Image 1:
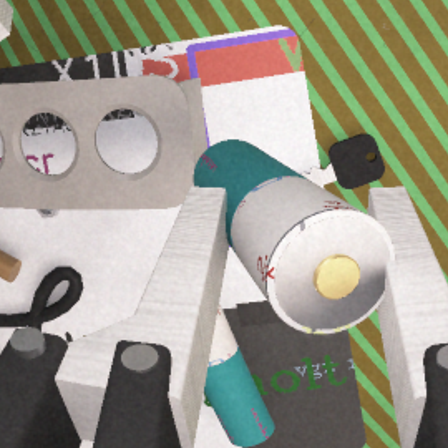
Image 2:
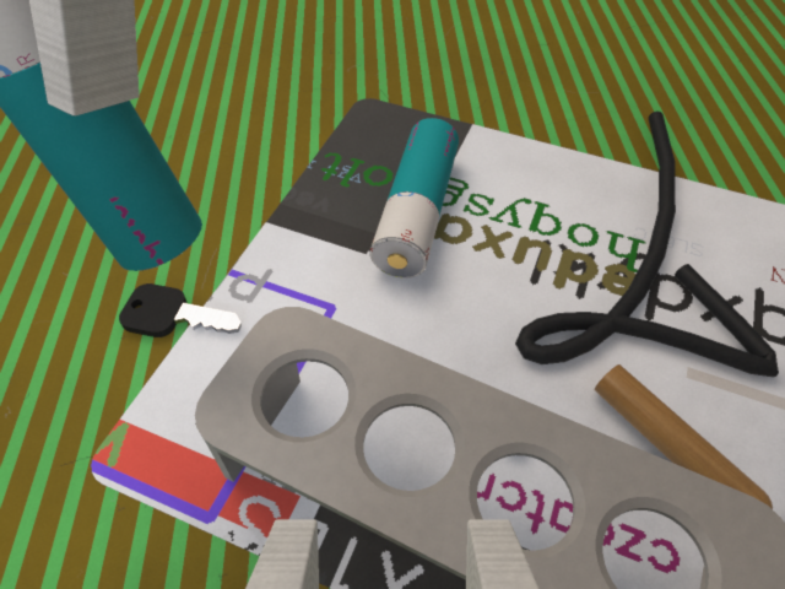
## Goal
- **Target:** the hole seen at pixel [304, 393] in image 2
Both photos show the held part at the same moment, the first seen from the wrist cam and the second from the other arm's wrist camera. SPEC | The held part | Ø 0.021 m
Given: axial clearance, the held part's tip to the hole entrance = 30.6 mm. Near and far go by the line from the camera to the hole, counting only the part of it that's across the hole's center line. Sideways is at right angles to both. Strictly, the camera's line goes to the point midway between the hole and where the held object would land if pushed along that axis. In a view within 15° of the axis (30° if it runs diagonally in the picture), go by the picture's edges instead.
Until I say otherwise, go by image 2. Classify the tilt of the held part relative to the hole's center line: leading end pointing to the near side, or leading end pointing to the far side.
near side
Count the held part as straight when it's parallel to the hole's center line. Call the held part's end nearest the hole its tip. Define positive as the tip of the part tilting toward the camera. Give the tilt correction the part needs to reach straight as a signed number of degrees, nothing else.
-16
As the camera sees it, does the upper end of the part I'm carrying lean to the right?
No
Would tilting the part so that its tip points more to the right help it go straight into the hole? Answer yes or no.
no
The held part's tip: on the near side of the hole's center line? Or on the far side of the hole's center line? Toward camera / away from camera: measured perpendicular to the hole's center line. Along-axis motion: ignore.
far side
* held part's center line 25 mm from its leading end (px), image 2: [98, 149]
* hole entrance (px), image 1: [123, 142]
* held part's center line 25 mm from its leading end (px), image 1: [256, 201]
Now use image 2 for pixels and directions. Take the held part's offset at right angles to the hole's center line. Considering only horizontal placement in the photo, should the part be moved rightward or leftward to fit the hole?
It should be moved rightward.
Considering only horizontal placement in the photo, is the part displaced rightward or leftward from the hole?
It's displaced leftward.
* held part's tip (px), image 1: [232, 177]
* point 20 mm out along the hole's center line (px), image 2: [294, 350]
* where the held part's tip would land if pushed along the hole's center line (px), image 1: [243, 155]
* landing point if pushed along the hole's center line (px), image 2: [193, 317]
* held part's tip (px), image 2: [161, 241]
